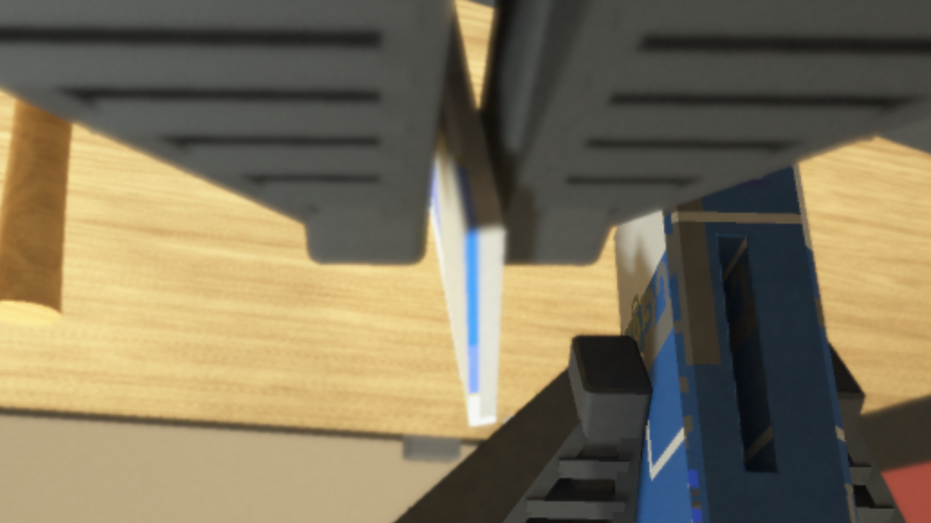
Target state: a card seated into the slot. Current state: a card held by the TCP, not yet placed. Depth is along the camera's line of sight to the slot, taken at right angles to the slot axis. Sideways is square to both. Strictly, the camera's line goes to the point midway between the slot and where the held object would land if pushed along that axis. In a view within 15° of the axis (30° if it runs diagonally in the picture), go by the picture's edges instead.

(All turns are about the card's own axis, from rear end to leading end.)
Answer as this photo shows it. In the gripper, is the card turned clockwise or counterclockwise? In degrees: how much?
counterclockwise, 7.8°
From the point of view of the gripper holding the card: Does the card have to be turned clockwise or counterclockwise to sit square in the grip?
clockwise
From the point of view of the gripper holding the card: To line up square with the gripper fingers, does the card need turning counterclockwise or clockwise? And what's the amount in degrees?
clockwise, 7.8°
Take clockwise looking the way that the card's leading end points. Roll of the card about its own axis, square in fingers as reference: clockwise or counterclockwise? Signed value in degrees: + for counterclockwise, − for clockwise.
7.8
